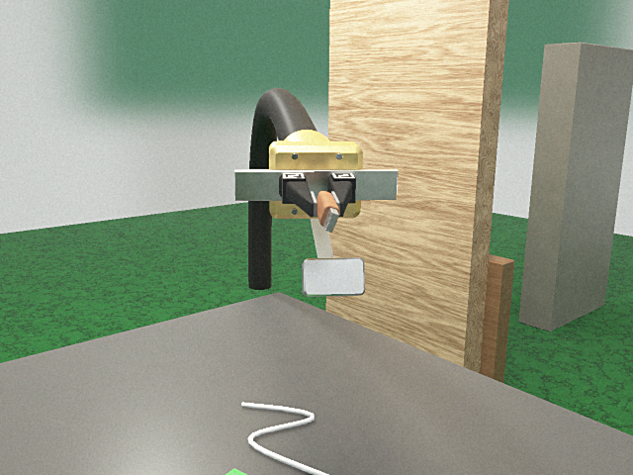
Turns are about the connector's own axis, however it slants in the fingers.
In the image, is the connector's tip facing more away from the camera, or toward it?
toward
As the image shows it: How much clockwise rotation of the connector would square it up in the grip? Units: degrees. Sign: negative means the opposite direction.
-20
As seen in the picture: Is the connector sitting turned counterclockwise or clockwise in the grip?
clockwise
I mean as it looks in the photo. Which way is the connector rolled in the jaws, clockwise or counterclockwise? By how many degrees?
clockwise, 20°
